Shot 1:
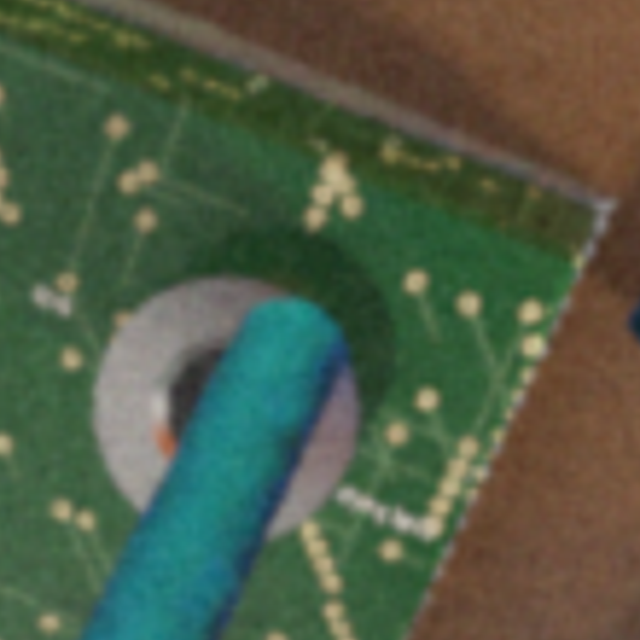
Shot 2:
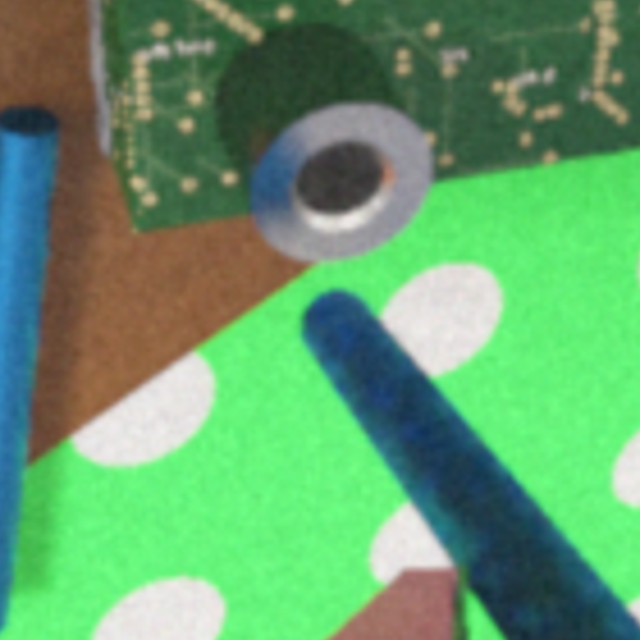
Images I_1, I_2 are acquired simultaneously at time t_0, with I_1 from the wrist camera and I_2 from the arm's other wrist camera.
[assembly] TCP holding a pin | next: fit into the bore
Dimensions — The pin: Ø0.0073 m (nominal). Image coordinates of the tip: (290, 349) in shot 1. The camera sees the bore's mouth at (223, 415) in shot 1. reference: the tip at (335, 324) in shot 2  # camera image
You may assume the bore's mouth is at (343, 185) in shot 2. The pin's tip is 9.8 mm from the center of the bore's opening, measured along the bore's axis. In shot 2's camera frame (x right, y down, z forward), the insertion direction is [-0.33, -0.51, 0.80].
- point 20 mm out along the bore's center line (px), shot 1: (153, 506)
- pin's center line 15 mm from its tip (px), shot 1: (217, 499)
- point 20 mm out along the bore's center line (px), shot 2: (405, 309)
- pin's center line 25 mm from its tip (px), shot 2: (404, 415)
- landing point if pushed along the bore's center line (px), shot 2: (309, 264)
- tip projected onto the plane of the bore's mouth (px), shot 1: (318, 311)
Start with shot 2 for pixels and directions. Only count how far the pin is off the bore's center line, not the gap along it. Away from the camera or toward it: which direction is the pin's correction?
Toward the camera.
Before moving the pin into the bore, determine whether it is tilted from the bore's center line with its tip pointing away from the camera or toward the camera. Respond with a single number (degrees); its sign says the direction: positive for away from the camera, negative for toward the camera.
21
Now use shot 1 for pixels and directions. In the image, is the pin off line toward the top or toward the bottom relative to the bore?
Toward the top
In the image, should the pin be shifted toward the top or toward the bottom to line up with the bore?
Toward the bottom
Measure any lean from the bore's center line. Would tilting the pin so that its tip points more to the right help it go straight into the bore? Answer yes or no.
no
